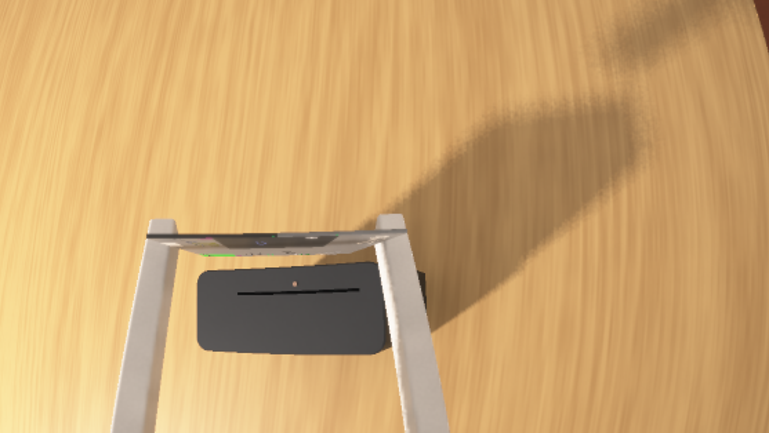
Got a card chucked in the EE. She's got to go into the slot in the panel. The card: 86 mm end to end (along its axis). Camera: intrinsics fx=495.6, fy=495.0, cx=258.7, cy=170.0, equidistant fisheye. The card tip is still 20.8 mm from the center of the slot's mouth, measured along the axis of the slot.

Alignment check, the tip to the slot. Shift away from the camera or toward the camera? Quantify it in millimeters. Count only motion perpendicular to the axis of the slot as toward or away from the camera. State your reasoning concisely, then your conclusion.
Tip at (277, 254), slot at (295, 292)
Gap along the axis ≈ 20.8 mm
Pushed straight in, it lands at (298, 259)
Its miss has a component of 1.5 px away from the camera
Scale that way ≈ 2.24 px/mm
Offset = 1.5 / 2.24 = 0.7 mm
So: 0.7 mm toward

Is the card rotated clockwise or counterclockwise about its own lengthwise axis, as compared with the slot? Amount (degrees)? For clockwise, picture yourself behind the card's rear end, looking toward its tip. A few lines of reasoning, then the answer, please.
Across its tip, its midline runs from (209, 255) to (345, 252)
Matched to the slot, that would run from (209, 255) to (345, 252)
So it's rolled about 0°
So: 0°

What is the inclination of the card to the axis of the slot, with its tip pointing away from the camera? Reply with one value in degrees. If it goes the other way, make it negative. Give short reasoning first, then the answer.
Tip at (277, 254)
50 mm back along its center line: (276, 246)
If it were straight, that would be at (203, 237)
The difference has a component of 65.9 px toward the camera
At about 3.09 px/mm, that's 65.9 / 3.09 = 21.3 mm
Its rear end leans asin(21.3 / 50) = 25° that way, so its tip points away from the camera
So: +25
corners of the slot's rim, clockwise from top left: (239, 292), (357, 288), (357, 291), (239, 295)
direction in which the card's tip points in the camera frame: [0.04, 0.21, 0.98]
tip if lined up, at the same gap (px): (273, 291)
